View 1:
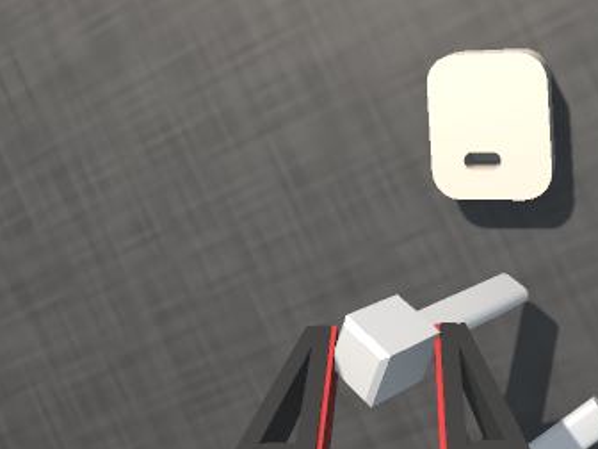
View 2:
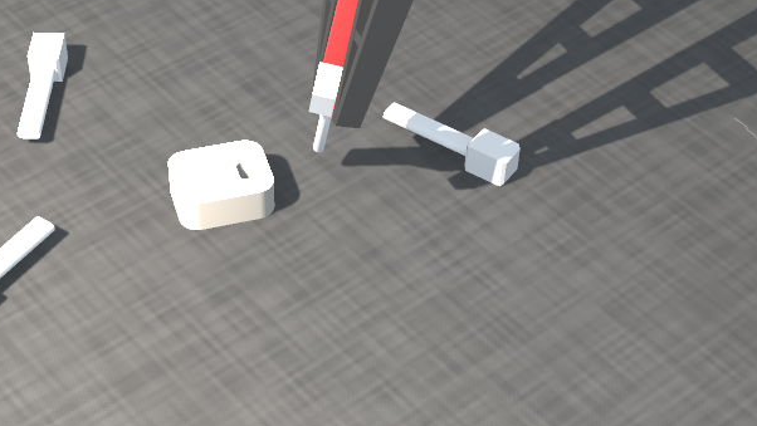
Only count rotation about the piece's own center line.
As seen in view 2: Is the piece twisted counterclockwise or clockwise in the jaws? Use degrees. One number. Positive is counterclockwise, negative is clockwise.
-26
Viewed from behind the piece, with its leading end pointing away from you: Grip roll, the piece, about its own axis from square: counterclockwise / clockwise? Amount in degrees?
26° clockwise
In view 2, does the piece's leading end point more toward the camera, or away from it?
away
